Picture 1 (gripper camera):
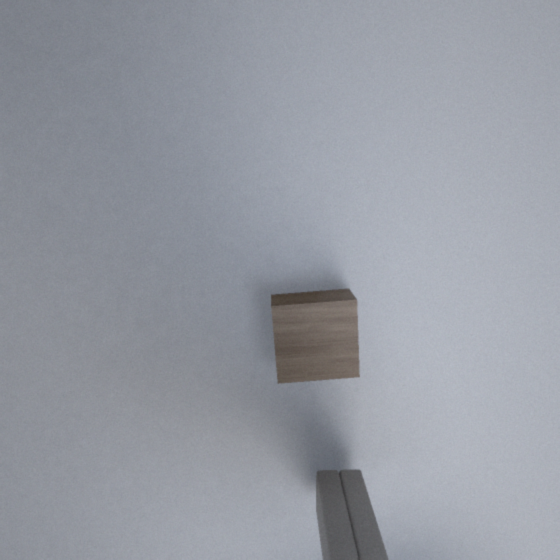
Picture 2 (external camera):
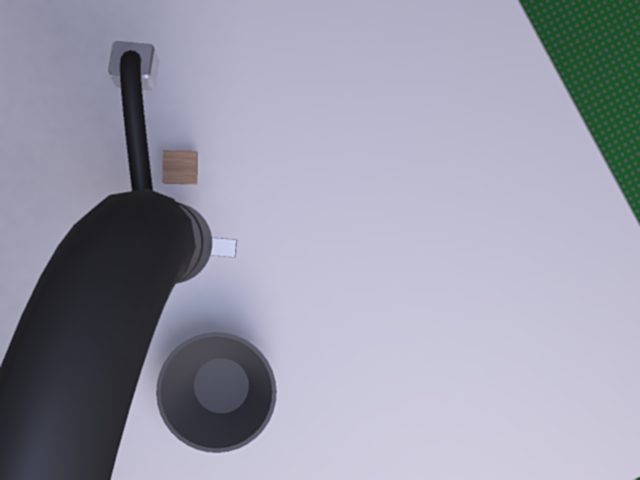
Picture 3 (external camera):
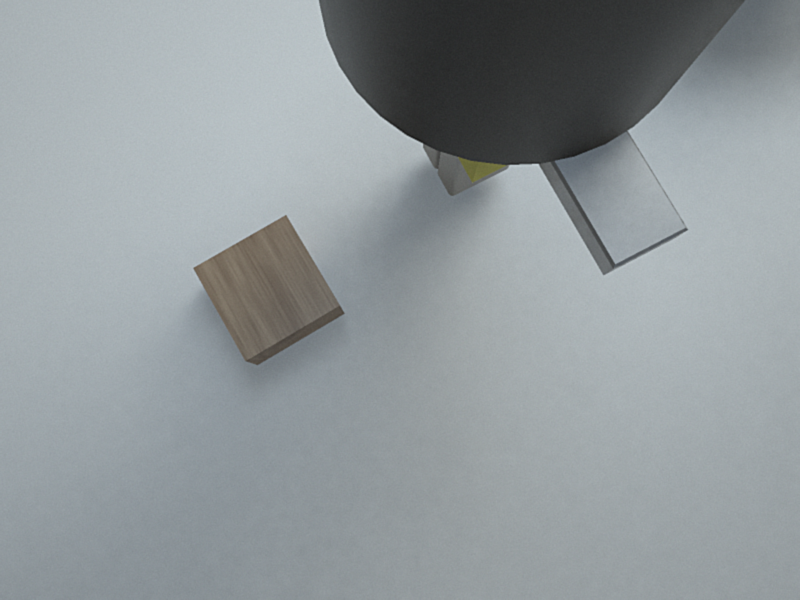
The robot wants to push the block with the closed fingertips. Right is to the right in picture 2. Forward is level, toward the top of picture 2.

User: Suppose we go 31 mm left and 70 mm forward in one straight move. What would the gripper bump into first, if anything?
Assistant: The block
